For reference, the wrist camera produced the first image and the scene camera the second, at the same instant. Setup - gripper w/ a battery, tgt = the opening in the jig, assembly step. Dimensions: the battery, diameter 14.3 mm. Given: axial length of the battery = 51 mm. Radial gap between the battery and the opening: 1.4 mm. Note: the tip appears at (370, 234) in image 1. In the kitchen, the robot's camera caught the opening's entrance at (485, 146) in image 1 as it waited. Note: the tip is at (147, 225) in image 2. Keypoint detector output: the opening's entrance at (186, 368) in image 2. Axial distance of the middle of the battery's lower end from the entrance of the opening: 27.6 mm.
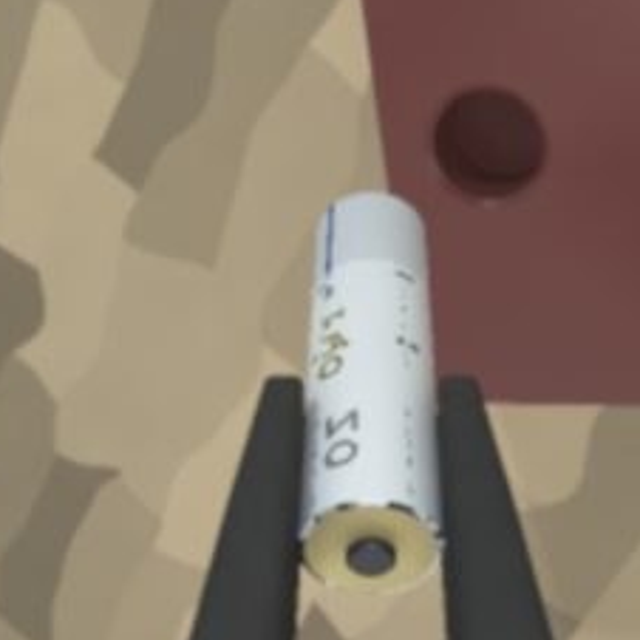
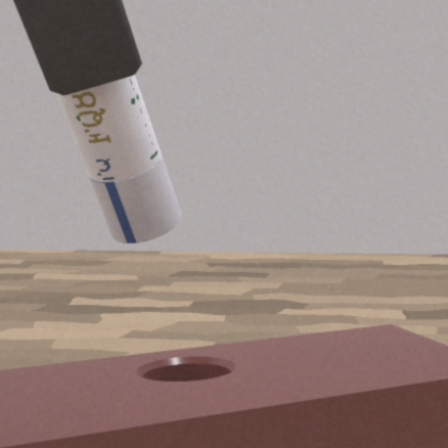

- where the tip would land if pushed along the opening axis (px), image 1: (426, 178)
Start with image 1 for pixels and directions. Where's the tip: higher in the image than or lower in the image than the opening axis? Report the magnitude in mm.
lower, 5.8 mm
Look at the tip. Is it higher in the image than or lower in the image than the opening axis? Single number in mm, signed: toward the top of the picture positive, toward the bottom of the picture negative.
-5.8
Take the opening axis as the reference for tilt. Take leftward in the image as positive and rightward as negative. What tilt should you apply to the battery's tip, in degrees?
-17.2°
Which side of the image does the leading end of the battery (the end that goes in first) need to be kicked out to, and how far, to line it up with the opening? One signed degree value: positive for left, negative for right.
-17.2°
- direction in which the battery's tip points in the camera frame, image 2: [0.18, 0.86, 0.48]
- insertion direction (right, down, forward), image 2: [0.00, 0.99, 0.11]
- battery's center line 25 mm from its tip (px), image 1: (370, 368)
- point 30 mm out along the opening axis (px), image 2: (183, 217)
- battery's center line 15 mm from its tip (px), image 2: (123, 159)
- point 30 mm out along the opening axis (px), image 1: (433, 204)
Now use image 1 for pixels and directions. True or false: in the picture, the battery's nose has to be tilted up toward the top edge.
False
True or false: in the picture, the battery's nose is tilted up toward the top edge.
True
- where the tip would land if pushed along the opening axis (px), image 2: (150, 360)
